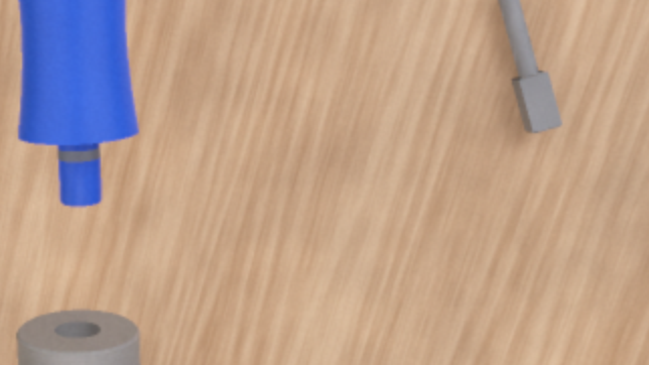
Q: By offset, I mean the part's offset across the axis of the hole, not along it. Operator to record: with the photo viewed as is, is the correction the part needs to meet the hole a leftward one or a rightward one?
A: Leftward

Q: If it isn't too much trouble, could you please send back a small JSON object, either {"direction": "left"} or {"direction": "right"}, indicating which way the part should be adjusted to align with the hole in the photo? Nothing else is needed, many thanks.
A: {"direction": "left"}
